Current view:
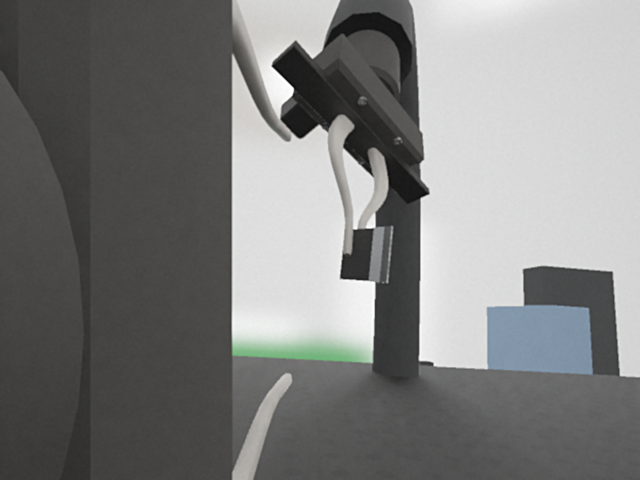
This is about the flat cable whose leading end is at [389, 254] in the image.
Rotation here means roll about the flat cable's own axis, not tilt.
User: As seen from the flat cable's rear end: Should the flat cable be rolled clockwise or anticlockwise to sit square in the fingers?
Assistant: anticlockwise
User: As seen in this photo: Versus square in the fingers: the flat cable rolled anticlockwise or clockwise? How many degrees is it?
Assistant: anticlockwise, 20°
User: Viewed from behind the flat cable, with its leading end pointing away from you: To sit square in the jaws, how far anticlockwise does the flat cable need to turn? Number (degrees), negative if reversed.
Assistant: 20
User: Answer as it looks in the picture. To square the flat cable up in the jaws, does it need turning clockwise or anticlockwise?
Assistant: clockwise
